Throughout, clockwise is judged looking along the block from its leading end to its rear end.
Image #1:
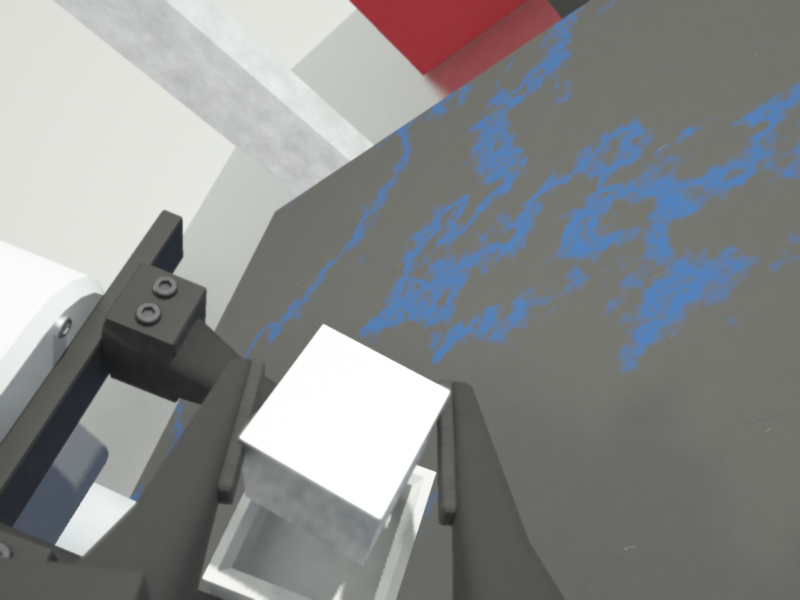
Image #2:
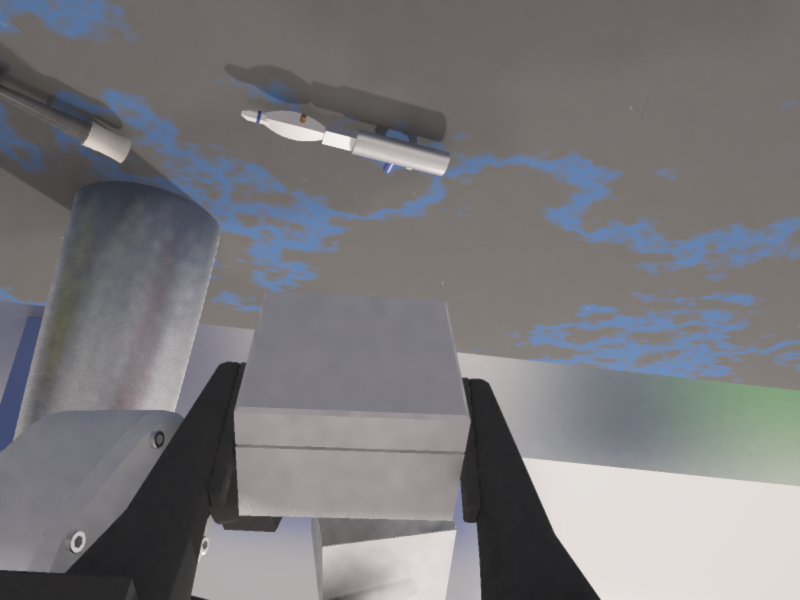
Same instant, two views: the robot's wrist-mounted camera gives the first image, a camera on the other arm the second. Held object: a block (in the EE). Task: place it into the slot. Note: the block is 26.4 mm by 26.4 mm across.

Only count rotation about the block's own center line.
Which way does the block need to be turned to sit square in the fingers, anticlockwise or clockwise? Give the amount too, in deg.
clockwise, 24°
